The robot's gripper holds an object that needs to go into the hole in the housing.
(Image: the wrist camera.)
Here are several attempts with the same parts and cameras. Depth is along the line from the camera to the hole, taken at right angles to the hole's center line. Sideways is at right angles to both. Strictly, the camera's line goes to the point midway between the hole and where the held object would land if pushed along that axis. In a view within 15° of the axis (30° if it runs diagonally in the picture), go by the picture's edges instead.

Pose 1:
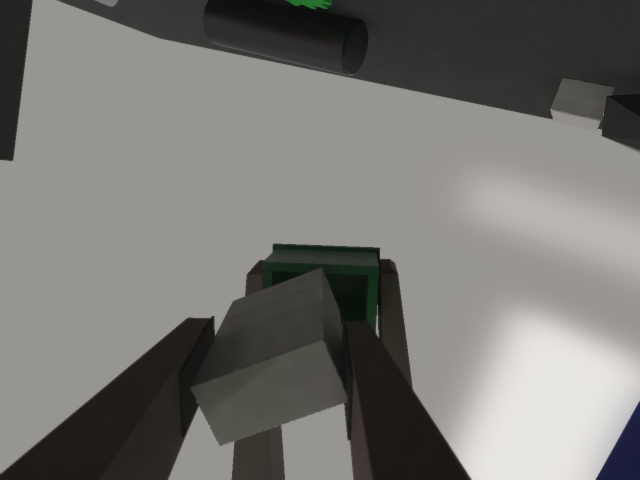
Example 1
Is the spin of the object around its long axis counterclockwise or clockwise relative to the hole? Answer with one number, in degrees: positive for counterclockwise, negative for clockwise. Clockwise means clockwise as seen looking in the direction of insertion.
23
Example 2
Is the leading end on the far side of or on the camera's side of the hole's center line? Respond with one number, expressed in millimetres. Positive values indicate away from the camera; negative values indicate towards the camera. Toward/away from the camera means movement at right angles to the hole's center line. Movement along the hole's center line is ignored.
5.1
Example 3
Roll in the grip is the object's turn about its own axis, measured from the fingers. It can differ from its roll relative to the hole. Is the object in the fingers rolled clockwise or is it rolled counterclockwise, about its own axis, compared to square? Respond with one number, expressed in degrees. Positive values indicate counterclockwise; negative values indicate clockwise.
23
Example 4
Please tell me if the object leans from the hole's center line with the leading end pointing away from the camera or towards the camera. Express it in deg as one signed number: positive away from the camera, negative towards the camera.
-2
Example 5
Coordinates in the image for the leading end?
(286, 305)
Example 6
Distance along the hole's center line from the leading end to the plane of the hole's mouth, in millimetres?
4.3 mm

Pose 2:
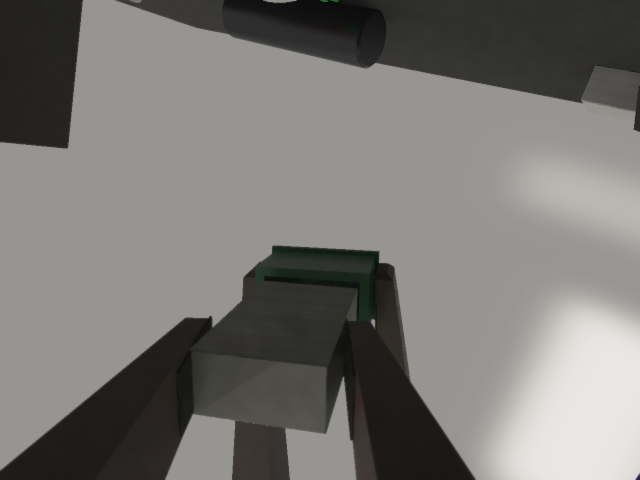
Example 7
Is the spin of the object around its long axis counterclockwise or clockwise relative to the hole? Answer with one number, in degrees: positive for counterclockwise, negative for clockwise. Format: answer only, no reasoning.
0
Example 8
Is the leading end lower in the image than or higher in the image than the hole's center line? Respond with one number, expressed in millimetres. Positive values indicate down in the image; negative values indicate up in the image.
0.2
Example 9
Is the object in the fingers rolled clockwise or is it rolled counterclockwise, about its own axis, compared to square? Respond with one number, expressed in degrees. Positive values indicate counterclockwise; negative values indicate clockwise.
0
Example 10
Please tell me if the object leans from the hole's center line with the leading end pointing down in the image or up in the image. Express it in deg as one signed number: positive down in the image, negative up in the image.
-2
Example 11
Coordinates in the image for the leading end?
(309, 307)
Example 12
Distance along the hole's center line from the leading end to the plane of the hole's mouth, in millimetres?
3.3 mm

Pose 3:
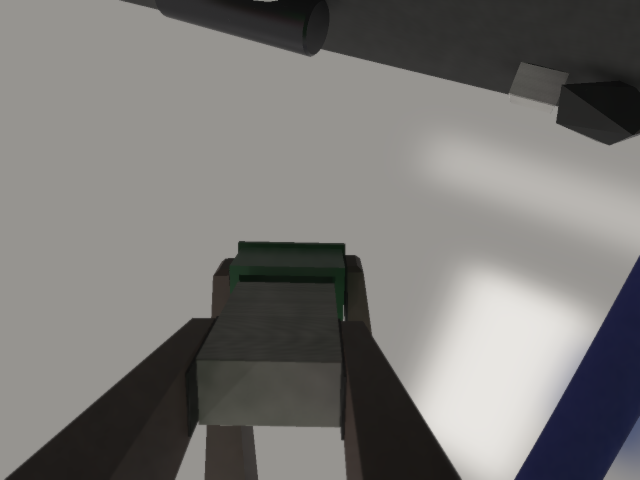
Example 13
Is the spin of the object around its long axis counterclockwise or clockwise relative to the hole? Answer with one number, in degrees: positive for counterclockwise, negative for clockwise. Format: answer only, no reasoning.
0
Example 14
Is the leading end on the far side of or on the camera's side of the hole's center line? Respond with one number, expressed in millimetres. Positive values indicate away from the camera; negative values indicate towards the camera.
0.0
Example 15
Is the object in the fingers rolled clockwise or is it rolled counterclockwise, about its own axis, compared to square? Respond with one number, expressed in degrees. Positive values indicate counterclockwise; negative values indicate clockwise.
0
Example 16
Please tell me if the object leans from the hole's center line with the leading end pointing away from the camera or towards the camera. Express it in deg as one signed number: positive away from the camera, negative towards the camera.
0
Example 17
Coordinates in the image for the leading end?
(286, 305)
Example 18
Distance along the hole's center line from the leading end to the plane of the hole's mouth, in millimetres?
5.2 mm

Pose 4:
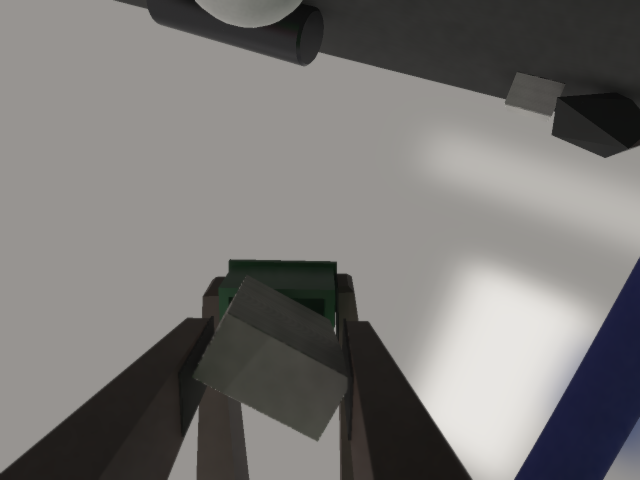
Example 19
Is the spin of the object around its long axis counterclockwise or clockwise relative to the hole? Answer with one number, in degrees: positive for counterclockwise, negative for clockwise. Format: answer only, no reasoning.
-29
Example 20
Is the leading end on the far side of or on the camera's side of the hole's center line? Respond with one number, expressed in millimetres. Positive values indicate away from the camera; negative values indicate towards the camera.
-2.3
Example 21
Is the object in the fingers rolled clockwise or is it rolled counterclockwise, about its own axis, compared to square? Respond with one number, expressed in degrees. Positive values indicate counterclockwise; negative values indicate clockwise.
-29
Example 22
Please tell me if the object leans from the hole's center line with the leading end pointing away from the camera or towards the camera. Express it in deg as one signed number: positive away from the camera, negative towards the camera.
10
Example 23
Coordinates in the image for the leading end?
(276, 318)
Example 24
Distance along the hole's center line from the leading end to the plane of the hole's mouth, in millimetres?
2.7 mm

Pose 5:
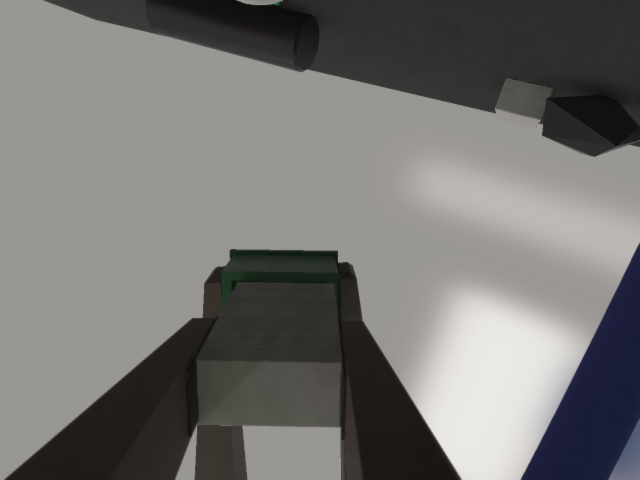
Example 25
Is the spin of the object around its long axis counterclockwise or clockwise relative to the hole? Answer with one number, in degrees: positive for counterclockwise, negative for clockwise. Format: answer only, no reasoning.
0
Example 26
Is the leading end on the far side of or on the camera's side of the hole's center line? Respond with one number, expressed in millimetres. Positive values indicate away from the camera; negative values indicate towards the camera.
-1.4
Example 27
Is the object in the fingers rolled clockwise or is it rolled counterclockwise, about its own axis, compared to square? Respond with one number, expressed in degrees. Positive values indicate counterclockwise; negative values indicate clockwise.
0
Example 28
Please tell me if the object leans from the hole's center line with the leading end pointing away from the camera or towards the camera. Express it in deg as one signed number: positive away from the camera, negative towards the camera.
-3
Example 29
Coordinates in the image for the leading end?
(286, 305)
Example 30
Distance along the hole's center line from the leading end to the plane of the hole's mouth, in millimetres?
3.0 mm

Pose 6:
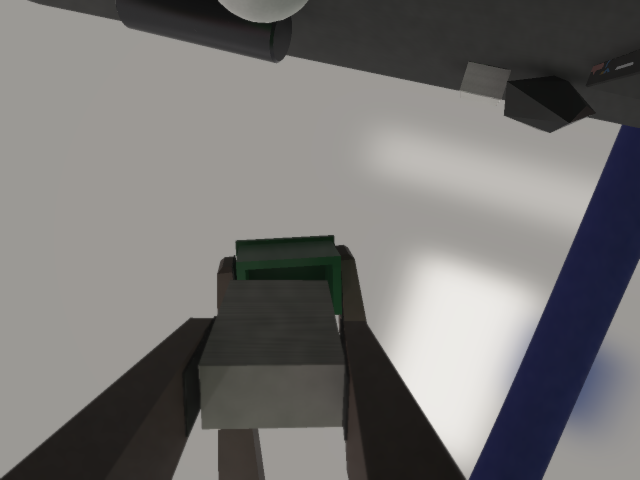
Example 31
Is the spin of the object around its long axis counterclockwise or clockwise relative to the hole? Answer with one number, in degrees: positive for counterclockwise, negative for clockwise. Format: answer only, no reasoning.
-3
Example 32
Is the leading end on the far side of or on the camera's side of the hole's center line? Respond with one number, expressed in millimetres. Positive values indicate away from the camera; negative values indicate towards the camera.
-2.8
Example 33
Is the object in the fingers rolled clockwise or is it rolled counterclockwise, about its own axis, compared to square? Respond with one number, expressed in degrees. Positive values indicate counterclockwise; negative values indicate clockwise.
0
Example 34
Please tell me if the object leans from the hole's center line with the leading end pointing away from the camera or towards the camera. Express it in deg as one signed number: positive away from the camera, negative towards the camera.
-2
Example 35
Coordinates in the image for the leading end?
(279, 302)
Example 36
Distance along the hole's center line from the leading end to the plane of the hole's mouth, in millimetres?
19.1 mm

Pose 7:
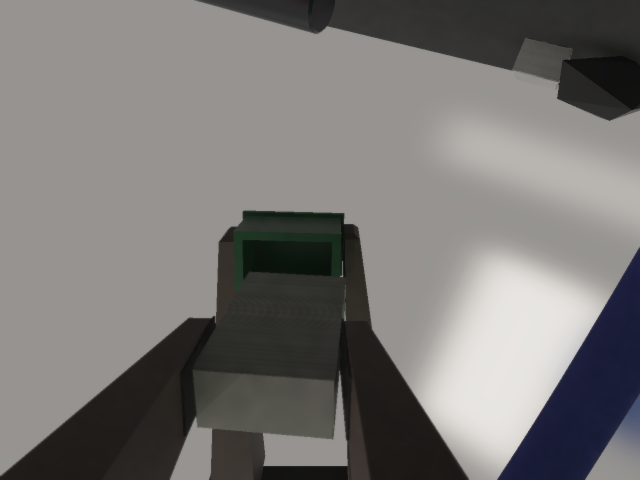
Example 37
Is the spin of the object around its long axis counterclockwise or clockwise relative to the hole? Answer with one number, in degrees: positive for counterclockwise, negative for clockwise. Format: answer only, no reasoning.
0
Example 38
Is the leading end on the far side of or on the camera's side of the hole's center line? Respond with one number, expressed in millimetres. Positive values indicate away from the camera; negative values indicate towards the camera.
3.3
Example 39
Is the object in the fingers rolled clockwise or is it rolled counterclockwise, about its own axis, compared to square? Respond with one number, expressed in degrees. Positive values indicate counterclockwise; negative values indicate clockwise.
0
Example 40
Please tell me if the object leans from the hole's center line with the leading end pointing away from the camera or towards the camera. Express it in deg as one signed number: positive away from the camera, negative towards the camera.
-6
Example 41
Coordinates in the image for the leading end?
(297, 296)
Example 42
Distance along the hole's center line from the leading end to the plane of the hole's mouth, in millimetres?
17.6 mm

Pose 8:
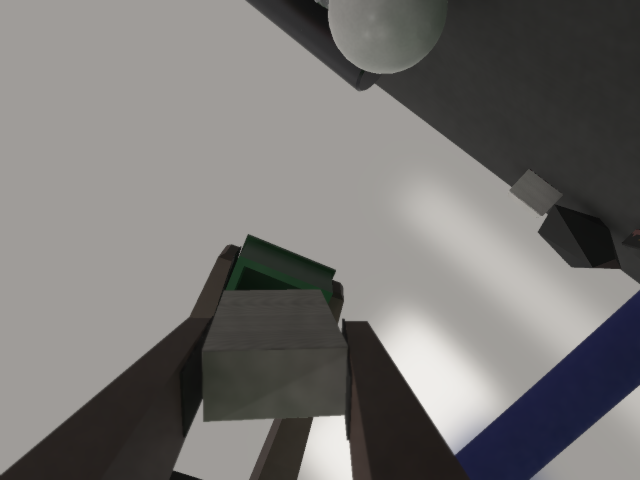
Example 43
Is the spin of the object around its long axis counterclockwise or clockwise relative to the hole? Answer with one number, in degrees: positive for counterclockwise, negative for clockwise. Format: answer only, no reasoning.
22
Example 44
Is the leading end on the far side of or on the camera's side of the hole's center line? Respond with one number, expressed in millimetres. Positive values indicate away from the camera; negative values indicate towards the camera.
-5.6
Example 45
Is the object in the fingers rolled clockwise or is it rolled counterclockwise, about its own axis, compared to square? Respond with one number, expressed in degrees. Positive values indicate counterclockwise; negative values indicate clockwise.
0
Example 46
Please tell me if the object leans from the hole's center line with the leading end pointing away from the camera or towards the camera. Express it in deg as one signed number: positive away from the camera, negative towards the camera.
7
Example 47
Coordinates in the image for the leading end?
(272, 313)
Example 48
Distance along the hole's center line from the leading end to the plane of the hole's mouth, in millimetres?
24.4 mm
